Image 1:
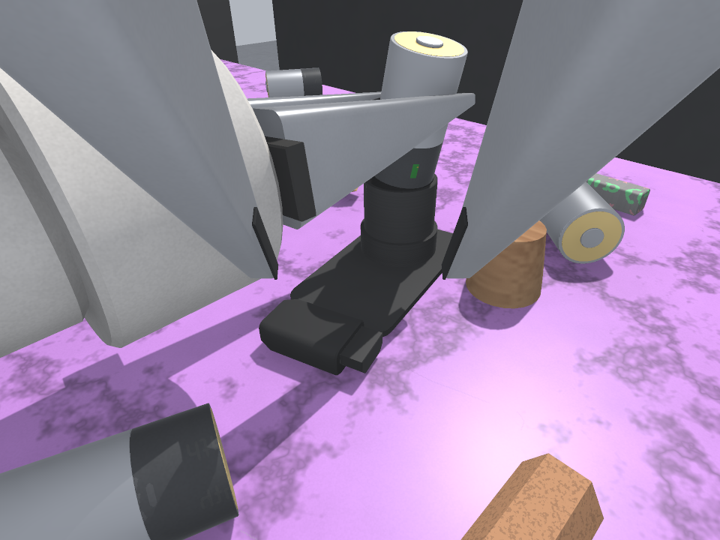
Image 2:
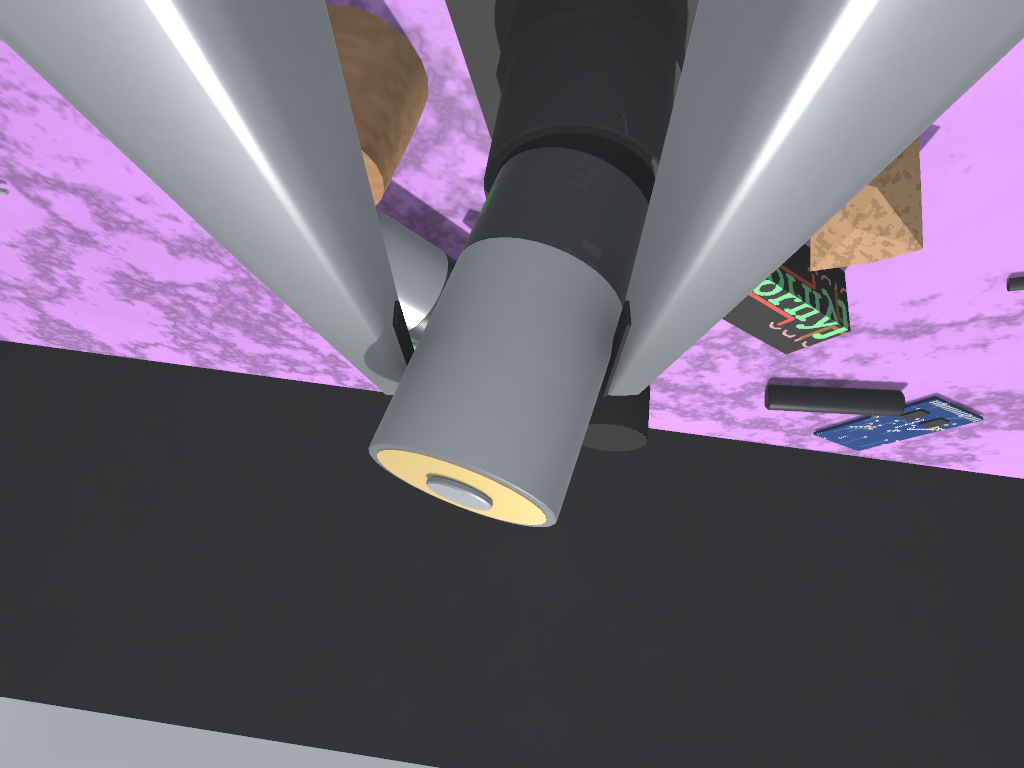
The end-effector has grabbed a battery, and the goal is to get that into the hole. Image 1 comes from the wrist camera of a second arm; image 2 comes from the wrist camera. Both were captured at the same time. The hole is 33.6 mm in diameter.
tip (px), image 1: (401, 171)
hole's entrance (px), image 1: (400, 177)
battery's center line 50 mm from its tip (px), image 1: (423, 70)
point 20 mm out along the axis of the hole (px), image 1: (401, 138)
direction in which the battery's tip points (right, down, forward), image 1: [-0.13, 0.73, 0.67]
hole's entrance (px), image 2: (574, 197)
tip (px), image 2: (572, 210)
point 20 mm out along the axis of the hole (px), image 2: (564, 279)
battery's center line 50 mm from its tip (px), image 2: (484, 430)
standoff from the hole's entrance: 3 mm
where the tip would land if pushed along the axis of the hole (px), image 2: (573, 198)
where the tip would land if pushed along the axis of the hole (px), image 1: (400, 177)
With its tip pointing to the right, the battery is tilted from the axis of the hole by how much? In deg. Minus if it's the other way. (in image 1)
-9
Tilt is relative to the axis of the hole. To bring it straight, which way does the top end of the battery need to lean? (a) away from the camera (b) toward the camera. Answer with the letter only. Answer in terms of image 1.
a
